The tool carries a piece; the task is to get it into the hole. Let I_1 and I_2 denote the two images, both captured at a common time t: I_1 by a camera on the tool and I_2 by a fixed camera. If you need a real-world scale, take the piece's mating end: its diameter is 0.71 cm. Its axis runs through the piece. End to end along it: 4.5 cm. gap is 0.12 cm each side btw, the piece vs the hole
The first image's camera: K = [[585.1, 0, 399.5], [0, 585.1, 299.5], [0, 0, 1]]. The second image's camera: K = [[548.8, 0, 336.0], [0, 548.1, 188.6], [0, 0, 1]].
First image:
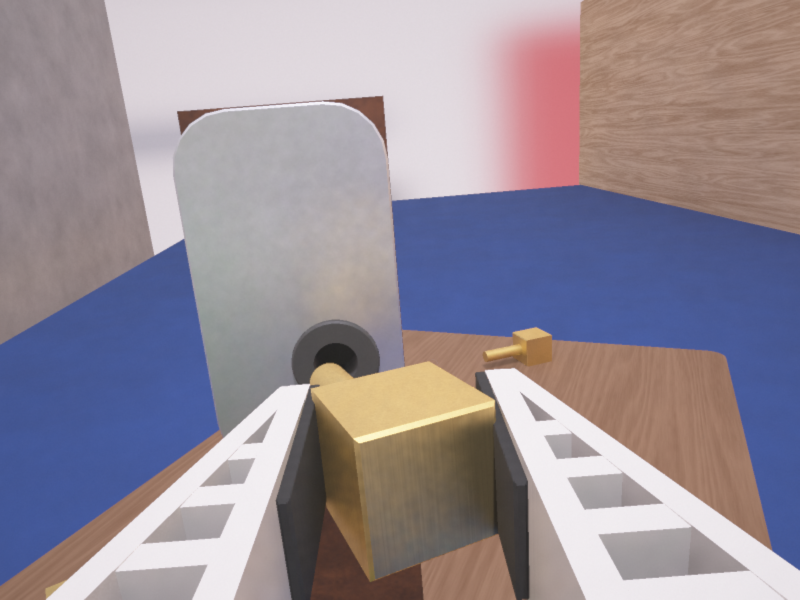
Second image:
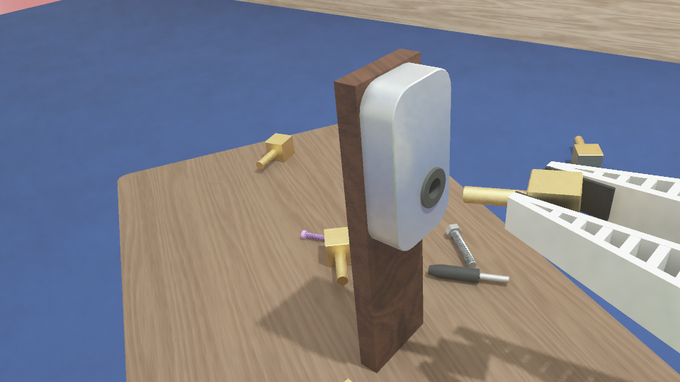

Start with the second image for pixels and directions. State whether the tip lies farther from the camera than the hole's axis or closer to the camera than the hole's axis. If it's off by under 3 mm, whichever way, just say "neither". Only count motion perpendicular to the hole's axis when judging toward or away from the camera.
neither

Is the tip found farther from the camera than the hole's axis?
No

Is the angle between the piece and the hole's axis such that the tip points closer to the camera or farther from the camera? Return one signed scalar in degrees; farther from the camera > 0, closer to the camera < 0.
-13.0

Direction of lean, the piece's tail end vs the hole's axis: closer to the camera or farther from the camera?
Farther

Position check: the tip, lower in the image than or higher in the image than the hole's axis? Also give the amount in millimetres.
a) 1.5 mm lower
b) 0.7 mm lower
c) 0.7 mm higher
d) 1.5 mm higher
d

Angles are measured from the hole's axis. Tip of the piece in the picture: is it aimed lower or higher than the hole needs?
lower

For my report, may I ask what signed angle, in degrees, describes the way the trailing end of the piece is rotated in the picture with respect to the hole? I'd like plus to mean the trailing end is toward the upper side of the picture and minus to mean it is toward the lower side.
+13.5°
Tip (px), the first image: [328, 381]
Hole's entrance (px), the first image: [336, 363]
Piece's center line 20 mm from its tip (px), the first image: [364, 418]
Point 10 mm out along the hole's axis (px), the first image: [335, 382]
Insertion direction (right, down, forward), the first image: [-0.09, -0.27, 0.96]
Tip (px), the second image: [464, 194]
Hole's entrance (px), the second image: [434, 188]
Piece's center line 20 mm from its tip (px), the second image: [514, 198]
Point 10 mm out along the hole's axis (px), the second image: [454, 194]
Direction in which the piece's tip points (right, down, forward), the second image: [-0.91, -0.08, 0.40]
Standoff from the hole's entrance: 15.2 mm
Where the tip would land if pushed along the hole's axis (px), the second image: [433, 184]
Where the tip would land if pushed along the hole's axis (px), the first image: [330, 352]
